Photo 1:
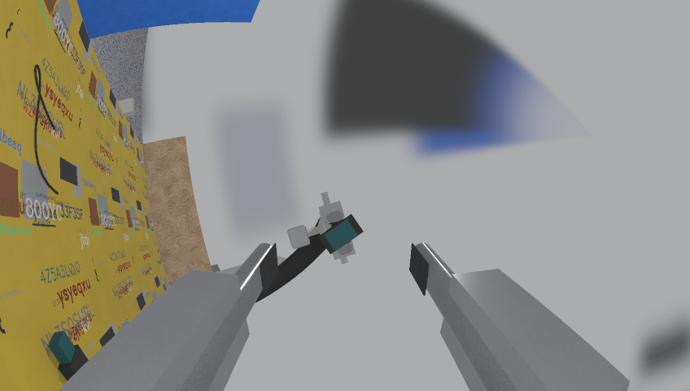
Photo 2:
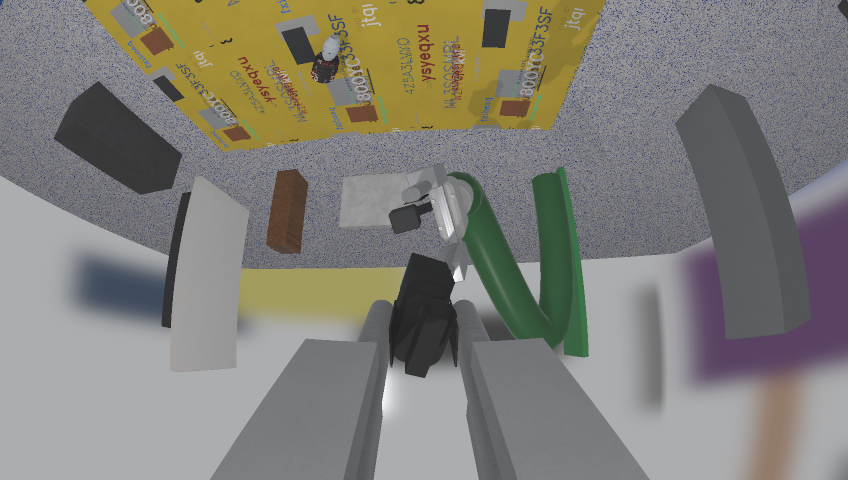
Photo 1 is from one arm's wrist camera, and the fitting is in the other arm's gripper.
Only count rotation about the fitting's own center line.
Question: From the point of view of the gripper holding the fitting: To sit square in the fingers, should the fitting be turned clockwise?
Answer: no
